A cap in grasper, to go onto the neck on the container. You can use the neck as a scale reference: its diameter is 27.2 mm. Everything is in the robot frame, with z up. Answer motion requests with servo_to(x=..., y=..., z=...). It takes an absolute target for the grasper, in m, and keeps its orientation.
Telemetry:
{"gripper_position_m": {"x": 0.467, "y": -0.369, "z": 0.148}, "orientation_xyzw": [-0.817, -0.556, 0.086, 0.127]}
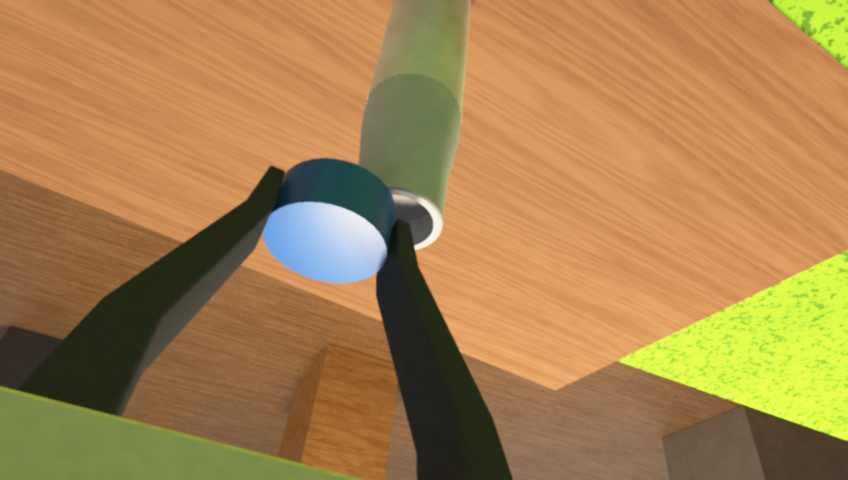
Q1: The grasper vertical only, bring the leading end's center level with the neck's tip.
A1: servo_to(x=0.467, y=-0.369, z=0.148)
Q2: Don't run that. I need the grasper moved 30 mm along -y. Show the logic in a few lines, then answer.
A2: Now at {"x": 0.467, "y": -0.369, "z": 0.148}
Move by {"x": 0.000, "y": -0.030, "z": 0.000}
x: 0.467 + 0.000 = 0.467
y: -0.369 - 0.030 = -0.399
z: 0.148 + 0.000 = 0.148
=> servo_to(x=0.467, y=-0.399, z=0.148)
